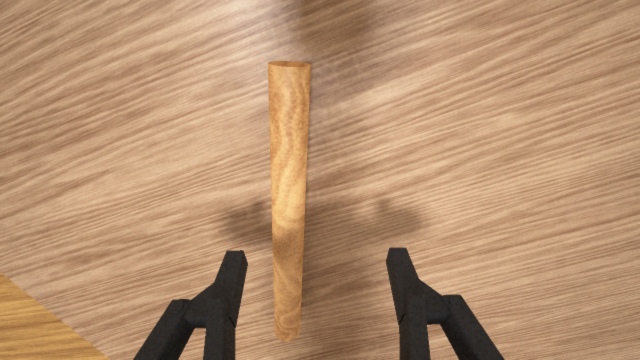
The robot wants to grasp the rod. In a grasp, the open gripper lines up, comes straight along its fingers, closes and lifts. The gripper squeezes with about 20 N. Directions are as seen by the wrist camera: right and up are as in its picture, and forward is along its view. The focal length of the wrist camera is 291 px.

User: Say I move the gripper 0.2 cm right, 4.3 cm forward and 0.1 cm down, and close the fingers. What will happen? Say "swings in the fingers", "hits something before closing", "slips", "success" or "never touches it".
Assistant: success
